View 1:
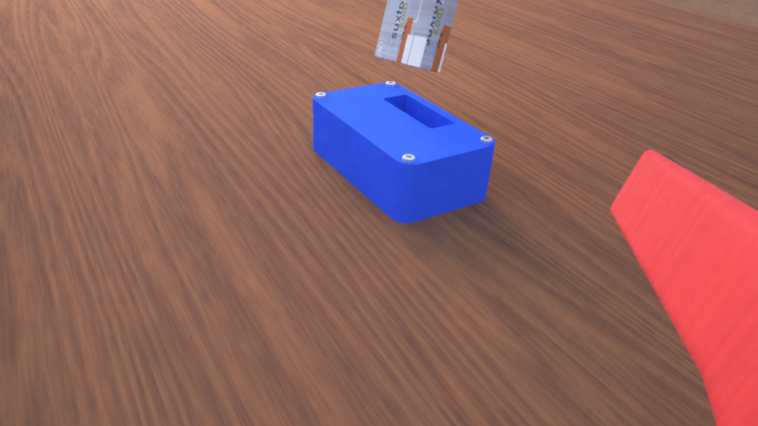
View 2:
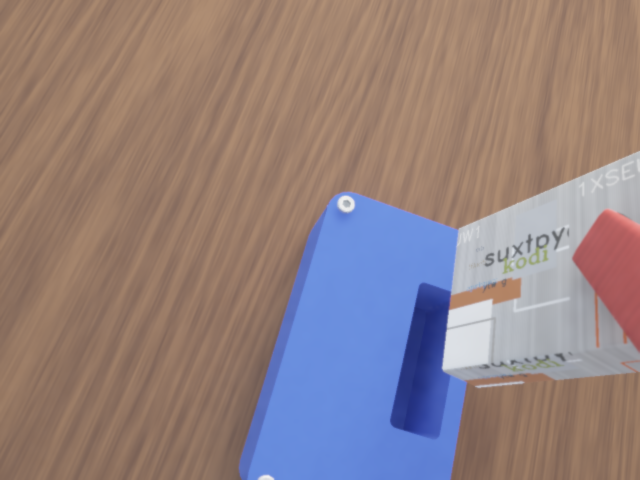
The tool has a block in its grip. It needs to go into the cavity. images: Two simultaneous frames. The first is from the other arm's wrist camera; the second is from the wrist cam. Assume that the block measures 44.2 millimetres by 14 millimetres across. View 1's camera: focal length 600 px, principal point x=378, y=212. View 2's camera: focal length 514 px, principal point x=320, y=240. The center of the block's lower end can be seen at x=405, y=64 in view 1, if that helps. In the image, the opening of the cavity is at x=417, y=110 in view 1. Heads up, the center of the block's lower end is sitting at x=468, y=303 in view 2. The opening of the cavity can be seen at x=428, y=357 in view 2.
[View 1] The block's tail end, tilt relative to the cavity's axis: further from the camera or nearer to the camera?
further
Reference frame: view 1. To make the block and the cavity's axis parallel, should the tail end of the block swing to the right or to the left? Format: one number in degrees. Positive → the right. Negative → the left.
-9
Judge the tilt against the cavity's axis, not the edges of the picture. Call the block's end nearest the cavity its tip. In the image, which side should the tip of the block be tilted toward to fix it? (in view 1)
Right
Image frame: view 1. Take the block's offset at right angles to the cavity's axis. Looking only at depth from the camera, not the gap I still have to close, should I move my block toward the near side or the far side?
Toward the near side.
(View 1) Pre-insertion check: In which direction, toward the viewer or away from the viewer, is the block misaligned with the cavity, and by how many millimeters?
Away from the viewer, 10.6 mm
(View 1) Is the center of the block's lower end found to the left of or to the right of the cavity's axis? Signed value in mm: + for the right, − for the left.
-8.6
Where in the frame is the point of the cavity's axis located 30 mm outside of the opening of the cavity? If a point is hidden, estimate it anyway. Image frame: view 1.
x=422, y=56
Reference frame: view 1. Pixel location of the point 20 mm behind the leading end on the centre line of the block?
x=414, y=27
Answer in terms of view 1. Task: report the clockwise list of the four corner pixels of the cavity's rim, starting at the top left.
x=382, y=98, x=406, y=94, x=455, y=123, x=430, y=128
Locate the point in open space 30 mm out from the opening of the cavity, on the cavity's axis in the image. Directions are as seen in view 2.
x=476, y=348
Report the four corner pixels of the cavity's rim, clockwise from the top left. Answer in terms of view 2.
x=419, y=280, x=465, y=296, x=438, y=441, x=388, y=426
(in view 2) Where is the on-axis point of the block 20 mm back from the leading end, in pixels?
x=528, y=287
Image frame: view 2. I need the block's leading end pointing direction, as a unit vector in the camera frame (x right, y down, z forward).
[-0.53, 0.30, 0.79]
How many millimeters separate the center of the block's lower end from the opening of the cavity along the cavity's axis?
21.9 mm
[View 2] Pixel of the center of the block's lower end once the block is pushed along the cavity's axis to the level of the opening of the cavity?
x=435, y=315
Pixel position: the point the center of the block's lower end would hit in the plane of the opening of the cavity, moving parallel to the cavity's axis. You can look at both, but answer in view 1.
x=402, y=102
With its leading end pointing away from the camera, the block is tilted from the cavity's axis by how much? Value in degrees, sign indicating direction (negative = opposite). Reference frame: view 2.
-20
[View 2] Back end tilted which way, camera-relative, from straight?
Away from the camera.
